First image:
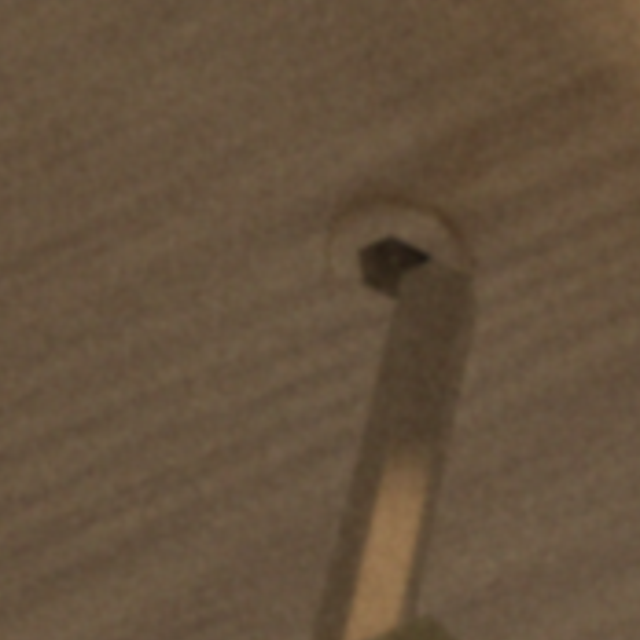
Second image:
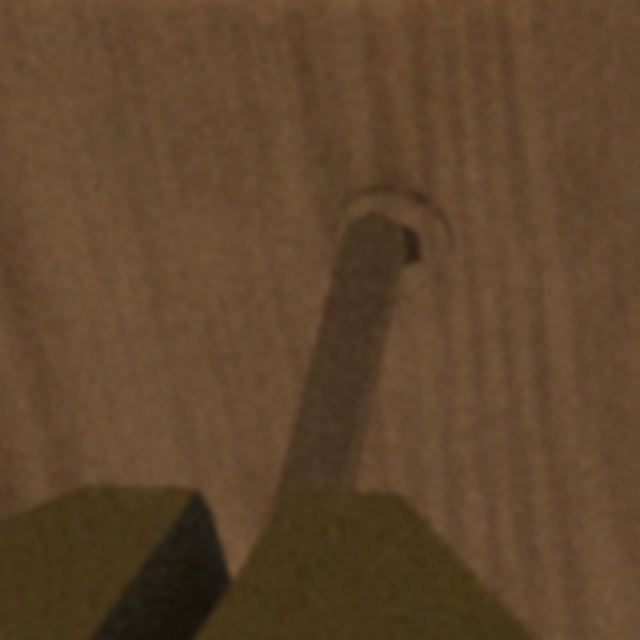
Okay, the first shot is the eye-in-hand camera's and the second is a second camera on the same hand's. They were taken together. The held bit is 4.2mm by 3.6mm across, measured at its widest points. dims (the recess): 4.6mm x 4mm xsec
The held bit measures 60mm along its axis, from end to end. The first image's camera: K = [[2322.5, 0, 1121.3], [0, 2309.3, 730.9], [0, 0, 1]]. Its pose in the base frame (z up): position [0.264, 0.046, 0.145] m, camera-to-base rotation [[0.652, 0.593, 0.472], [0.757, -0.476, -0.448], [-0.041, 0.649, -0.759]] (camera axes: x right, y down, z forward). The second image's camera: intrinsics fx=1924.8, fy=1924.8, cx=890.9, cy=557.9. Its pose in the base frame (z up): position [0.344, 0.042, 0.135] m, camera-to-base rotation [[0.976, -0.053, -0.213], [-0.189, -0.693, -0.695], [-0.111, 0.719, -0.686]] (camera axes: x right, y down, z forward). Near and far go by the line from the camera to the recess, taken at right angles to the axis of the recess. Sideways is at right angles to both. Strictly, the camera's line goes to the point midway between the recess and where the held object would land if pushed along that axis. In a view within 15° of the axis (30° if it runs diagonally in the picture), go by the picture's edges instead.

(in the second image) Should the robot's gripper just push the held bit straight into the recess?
Not yet. Tilt the held bit's tail end 3° away from the viewer, pivoting on its tip. Move the held bit 1.0 mm to the right and 3.6 mm away from the viewer. Then slide it straight in.
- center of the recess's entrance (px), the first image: [396, 269]
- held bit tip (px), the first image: [441, 288]
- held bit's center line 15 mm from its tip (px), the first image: [398, 474]
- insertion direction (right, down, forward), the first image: [-0.01, -0.73, 0.68]
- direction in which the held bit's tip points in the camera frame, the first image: [-0.06, -0.74, 0.67]
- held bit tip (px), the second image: [377, 234]
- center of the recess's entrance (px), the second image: [390, 244]
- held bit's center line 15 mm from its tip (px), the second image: [341, 381]
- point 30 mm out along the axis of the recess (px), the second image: [303, 566]
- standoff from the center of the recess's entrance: 3.8 mm
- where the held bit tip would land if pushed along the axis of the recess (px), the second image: [386, 200]
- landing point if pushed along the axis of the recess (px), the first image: [454, 247]
